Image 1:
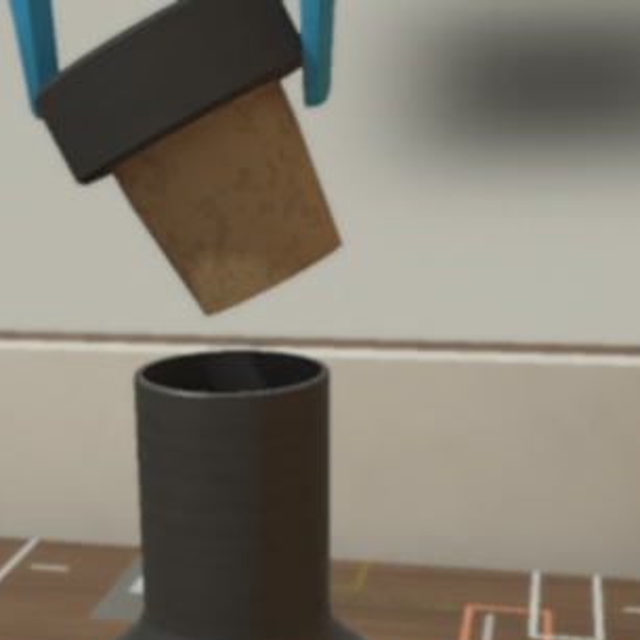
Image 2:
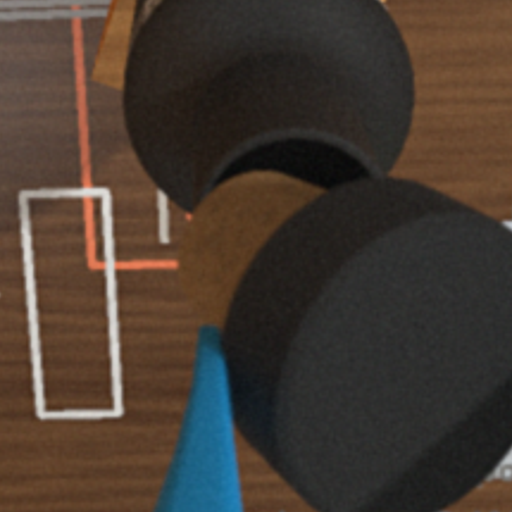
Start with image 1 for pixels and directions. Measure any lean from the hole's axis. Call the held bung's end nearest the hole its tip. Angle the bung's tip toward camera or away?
away

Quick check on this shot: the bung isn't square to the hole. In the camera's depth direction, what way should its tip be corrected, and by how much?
Away from the camera, 5°

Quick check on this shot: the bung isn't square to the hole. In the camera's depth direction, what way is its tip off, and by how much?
Toward the camera, 5°

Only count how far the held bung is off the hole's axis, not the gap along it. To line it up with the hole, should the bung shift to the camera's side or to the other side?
the other side

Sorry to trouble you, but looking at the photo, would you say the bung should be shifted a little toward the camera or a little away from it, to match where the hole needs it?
away

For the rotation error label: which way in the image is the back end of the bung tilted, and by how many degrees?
Left, 26°

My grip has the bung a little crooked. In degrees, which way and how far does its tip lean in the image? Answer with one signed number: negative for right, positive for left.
-26°

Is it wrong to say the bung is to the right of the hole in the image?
No

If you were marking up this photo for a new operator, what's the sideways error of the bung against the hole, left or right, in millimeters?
Right, 6.9 mm

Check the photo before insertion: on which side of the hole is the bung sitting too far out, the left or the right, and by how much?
The right, 6.9 mm
